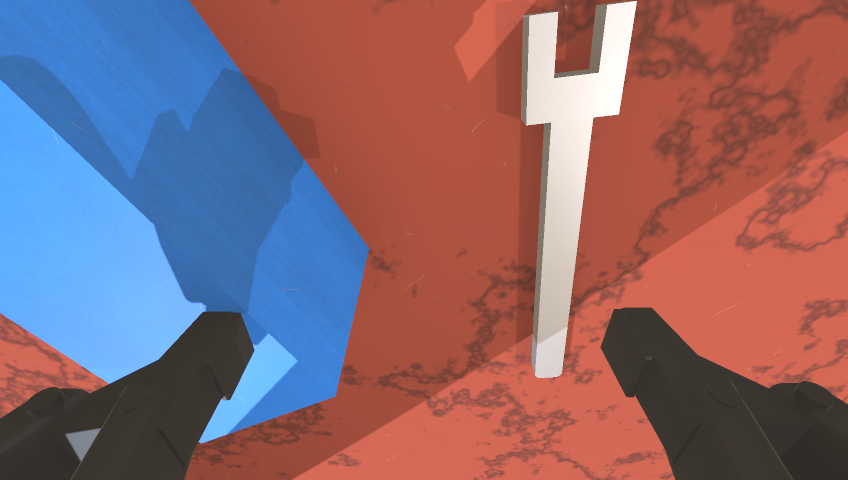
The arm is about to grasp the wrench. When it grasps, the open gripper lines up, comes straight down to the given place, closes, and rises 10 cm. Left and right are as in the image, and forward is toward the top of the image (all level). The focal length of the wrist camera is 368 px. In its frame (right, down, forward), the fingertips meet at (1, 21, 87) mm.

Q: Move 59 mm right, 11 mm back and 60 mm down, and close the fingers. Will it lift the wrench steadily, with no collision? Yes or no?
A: No

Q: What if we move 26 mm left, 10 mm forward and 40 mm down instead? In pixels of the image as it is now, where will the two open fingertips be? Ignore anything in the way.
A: (208, 214) and (476, 211)

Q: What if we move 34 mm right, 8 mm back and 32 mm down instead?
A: (402, 274) and (663, 272)

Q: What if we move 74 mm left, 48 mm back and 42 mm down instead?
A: (136, 339) and (345, 337)

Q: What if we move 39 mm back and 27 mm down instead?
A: (307, 354) and (544, 352)
